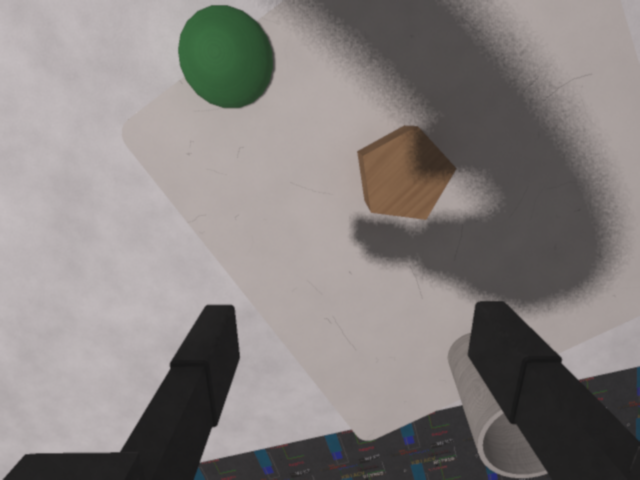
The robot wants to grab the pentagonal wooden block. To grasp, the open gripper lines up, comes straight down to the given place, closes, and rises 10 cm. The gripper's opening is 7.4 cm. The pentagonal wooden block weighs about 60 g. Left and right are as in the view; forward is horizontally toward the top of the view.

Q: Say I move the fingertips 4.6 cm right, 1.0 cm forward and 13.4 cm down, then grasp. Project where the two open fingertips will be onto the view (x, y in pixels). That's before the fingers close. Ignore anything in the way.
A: [349, 204] and [458, 203]

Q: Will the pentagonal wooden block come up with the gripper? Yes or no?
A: No
